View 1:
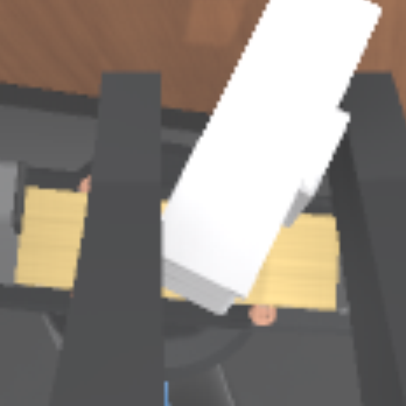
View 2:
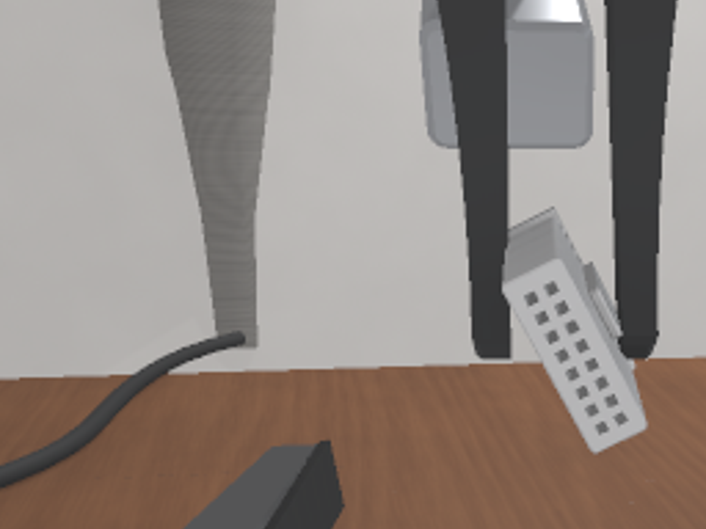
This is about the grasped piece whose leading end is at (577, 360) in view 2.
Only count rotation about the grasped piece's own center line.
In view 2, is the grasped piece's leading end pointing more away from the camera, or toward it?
toward

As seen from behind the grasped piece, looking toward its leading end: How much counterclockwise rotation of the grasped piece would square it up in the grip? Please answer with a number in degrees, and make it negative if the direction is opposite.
27
